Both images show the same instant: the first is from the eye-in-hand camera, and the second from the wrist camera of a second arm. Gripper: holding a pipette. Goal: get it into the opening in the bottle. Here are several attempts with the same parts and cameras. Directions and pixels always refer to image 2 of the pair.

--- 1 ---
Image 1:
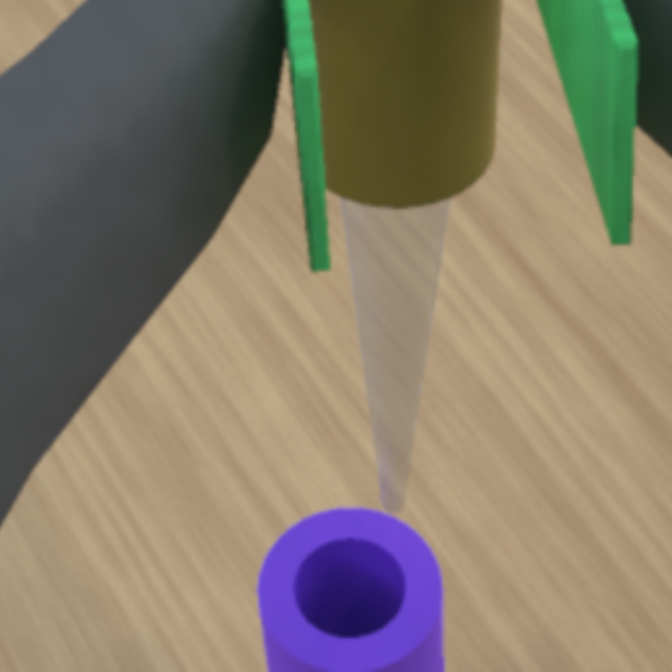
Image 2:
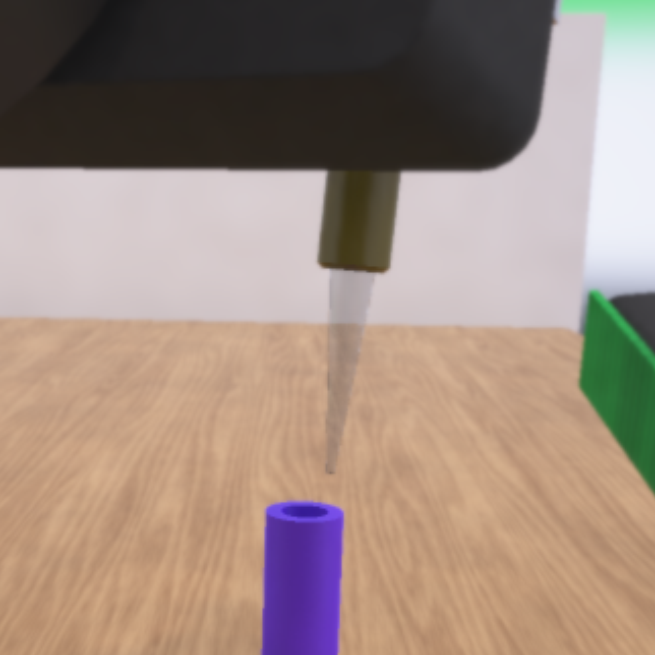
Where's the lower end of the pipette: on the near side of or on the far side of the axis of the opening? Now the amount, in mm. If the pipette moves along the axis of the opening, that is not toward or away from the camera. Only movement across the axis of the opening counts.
far side, 0.5 mm
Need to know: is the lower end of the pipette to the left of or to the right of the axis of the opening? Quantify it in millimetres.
right, 4.5 mm
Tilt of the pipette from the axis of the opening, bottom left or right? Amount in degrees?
left, 4.1°
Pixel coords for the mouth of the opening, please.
x=304, y=511
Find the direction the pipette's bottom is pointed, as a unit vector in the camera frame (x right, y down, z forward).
[-0.09, 0.98, 0.18]

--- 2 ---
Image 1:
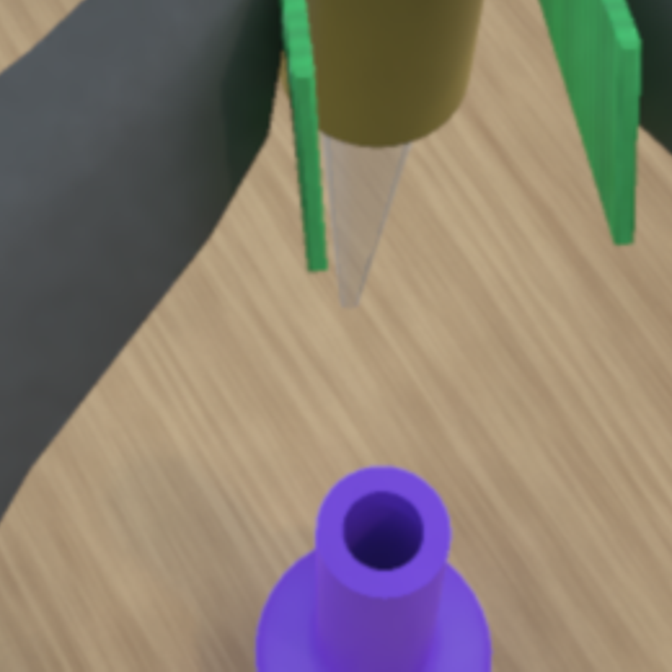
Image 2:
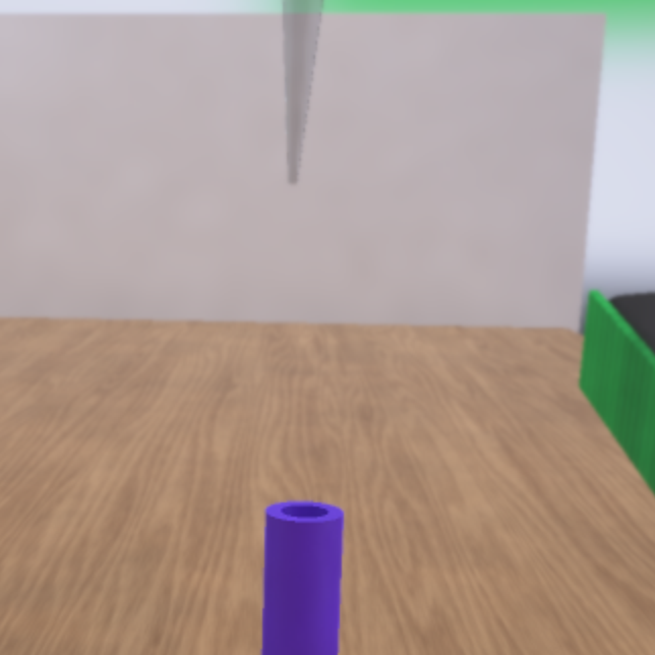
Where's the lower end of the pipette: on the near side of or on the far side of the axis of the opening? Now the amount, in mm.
far side, 2.1 mm
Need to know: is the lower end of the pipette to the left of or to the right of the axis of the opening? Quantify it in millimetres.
left, 4.1 mm
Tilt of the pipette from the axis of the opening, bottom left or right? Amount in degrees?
left, 1.6°
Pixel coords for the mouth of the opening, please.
x=304, y=511
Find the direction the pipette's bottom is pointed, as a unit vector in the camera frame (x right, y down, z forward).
[-0.04, 0.97, 0.25]
